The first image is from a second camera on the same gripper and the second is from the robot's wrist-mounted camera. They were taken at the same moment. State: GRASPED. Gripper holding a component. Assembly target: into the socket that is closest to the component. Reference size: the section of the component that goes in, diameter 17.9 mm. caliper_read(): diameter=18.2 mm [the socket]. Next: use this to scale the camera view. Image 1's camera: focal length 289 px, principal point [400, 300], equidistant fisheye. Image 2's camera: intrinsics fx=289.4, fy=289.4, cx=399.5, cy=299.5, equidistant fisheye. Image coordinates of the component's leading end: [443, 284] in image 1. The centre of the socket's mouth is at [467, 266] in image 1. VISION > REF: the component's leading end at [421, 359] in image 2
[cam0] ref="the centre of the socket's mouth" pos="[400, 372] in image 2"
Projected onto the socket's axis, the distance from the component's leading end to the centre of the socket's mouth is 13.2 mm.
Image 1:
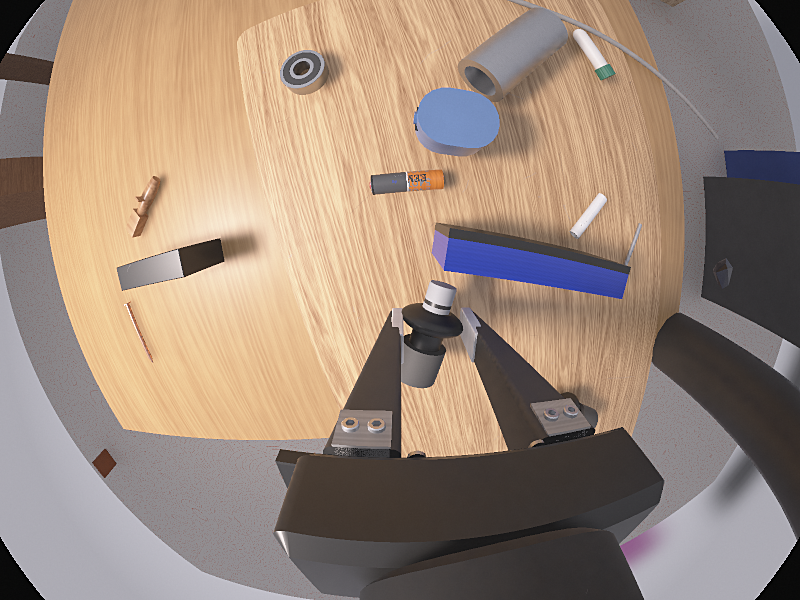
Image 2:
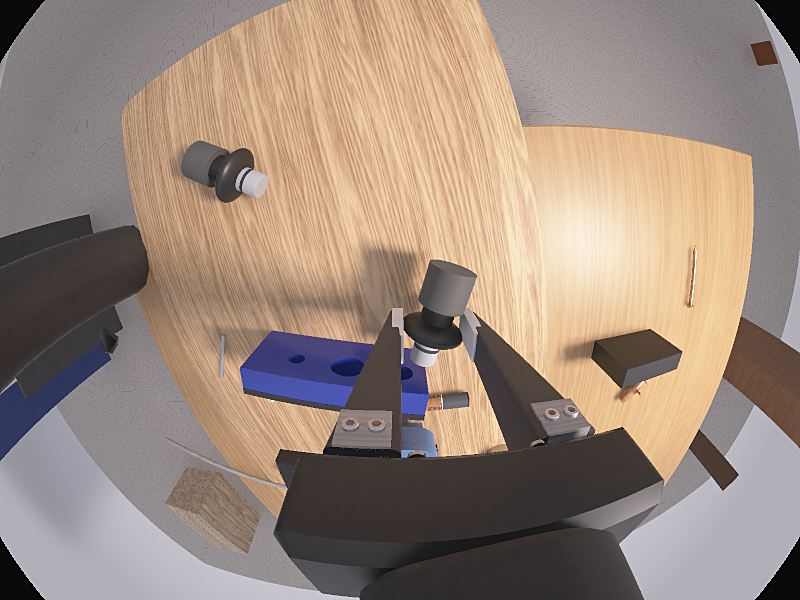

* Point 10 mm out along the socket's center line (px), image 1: [464, 282]
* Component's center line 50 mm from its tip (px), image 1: [421, 353]
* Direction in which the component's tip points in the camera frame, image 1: [0.26, -0.93, -0.28]
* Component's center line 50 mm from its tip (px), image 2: [444, 294]
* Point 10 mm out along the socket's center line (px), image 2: [402, 360]
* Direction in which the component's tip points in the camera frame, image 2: [-0.26, 0.90, 0.35]
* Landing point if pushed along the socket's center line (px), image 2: [419, 375]
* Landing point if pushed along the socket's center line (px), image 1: [447, 264]

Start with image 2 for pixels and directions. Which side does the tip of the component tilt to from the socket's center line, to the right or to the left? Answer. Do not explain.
Left
